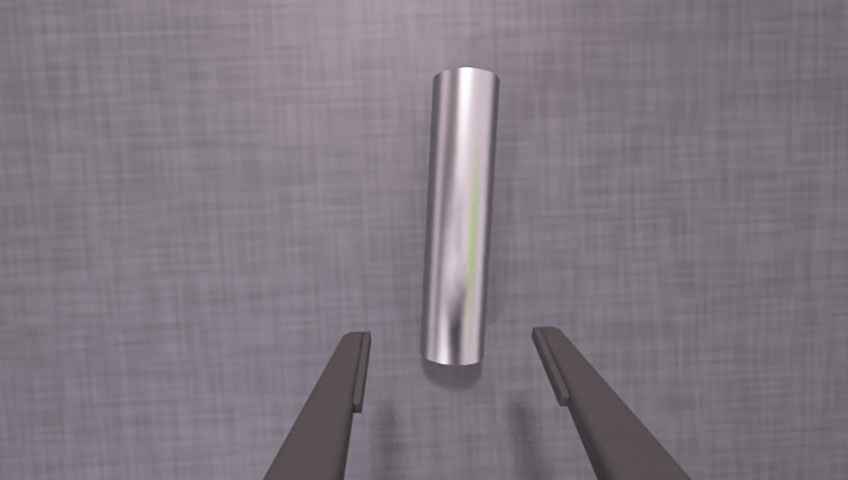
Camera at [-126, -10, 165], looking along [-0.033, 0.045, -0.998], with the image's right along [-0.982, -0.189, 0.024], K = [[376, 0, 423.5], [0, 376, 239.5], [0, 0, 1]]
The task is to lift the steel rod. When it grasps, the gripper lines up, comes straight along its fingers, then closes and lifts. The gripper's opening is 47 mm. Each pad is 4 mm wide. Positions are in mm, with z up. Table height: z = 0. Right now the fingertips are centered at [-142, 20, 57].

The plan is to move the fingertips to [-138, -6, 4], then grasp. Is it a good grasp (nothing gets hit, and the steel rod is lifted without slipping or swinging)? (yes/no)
yes

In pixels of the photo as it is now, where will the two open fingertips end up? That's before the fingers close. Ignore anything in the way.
[386, 237] and [495, 235]

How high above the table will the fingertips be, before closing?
4 mm

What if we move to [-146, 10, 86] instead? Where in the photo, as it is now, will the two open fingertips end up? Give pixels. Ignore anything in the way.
[380, 332] and [597, 326]

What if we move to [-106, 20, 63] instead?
[238, 315] and [410, 311]
